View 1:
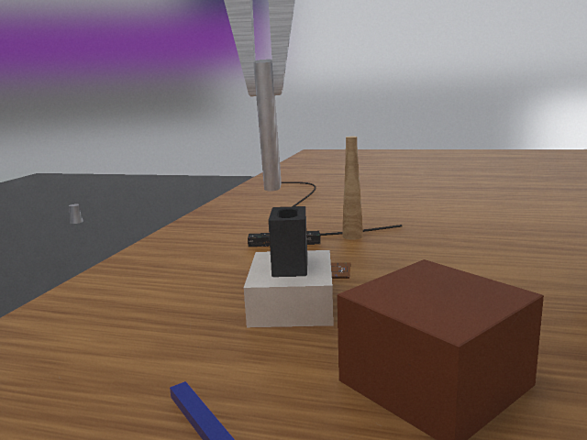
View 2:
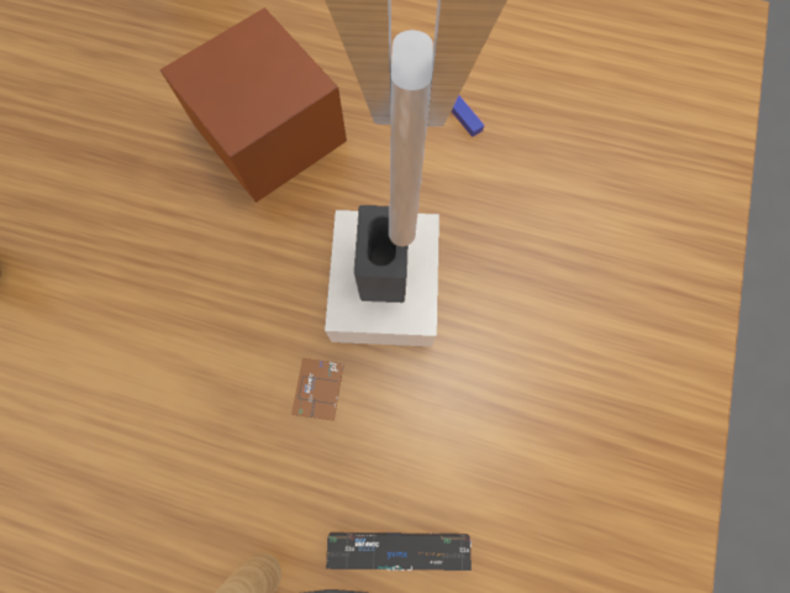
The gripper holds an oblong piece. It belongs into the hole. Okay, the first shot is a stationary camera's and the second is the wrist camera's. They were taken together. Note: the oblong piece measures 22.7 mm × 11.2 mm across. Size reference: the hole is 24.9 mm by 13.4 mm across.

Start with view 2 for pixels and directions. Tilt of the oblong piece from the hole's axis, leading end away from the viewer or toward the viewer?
toward
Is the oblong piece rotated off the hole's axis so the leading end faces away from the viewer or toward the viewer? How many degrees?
7 deg toward
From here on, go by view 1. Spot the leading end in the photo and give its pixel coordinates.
(272, 185)
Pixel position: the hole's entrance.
(287, 213)
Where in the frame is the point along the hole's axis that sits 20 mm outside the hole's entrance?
(286, 185)
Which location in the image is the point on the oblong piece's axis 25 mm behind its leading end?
(270, 150)
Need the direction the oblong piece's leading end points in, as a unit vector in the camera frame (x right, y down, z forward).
[0.05, 0.92, 0.38]
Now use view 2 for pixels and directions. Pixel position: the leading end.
(403, 223)
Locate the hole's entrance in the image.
(382, 240)
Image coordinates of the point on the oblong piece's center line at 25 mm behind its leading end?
(405, 188)
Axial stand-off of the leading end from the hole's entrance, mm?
20.0 mm
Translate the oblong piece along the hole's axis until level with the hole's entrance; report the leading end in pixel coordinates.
(402, 241)
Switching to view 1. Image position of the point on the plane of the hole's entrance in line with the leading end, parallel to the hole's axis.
(274, 213)
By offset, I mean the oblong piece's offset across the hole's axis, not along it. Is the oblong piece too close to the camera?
No.
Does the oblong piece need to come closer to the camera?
Yes.
